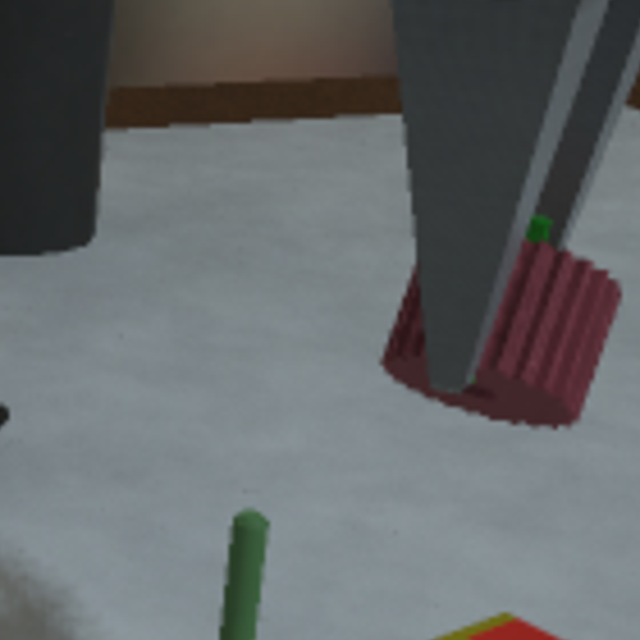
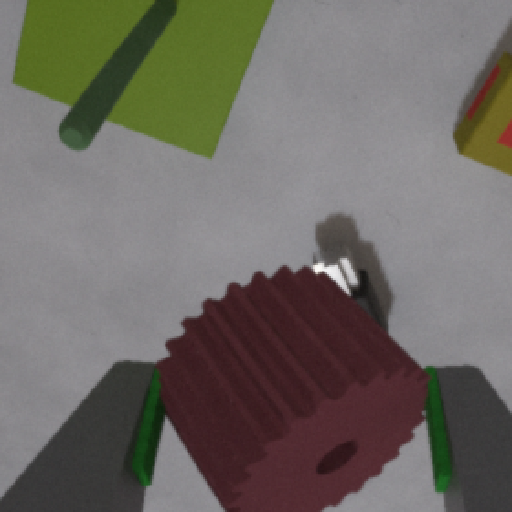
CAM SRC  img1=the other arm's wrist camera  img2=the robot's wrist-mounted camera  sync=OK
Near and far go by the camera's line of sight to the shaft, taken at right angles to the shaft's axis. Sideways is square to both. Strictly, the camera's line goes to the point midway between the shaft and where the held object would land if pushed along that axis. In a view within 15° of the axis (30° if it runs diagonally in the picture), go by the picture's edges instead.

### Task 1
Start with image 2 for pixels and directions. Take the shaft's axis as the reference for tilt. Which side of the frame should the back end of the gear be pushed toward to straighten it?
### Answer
Left

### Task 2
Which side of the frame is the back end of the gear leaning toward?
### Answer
Right

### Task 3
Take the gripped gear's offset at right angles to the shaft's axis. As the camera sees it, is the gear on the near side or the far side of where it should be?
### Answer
the far side

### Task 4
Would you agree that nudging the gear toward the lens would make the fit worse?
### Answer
No

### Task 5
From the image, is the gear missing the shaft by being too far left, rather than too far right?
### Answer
No
